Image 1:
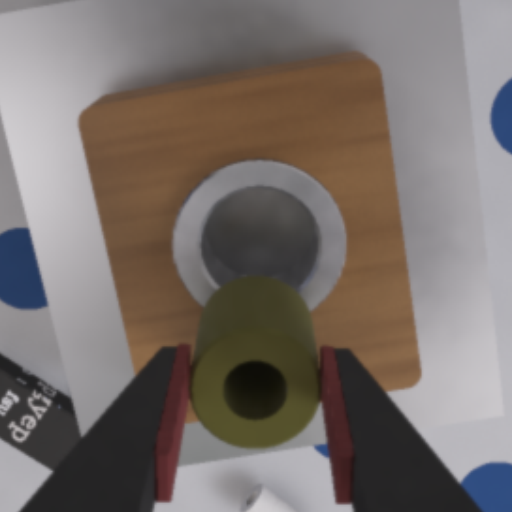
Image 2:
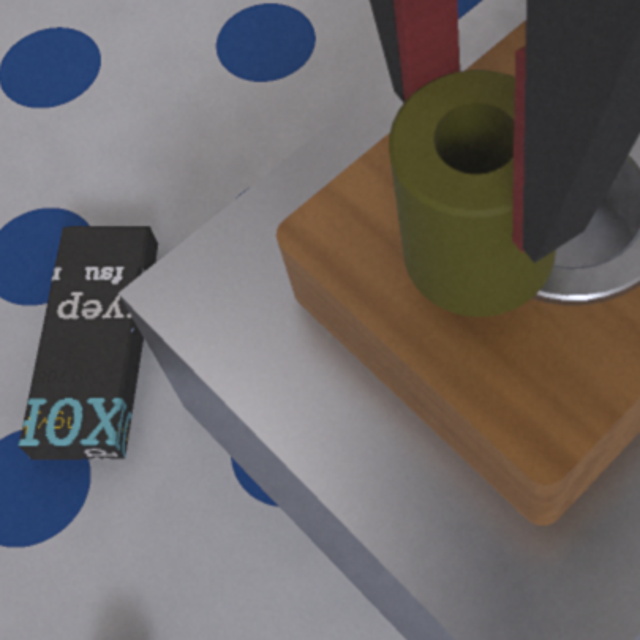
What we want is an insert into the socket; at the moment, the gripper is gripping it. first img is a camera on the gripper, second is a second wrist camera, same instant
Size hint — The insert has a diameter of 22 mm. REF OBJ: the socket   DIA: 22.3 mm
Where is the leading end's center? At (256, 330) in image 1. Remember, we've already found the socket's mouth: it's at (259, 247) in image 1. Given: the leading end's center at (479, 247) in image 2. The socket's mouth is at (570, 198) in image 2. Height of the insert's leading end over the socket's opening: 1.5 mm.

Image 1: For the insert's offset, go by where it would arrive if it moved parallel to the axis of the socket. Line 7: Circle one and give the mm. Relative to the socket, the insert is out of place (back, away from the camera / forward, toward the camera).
Back, away from the camera, 16.1 mm
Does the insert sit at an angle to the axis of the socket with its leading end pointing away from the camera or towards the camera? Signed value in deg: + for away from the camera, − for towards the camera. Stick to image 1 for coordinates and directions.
0.0
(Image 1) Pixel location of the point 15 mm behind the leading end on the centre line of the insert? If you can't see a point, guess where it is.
(255, 359)
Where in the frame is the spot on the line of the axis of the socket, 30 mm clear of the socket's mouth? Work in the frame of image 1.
(259, 297)
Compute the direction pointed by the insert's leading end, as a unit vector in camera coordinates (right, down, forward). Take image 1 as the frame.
[0.00, -0.30, 0.95]
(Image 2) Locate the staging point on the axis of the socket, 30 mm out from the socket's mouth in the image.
(581, 79)
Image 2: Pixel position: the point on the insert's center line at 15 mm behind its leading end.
(478, 193)
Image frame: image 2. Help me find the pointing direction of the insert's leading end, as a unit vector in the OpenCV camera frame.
[-0.01, 0.54, 0.84]
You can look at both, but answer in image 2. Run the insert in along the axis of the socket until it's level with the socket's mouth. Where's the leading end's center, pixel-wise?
(479, 251)
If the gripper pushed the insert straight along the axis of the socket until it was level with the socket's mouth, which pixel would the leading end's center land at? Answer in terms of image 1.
(256, 327)
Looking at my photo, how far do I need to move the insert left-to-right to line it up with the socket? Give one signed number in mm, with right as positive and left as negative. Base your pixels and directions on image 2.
+13.0 mm
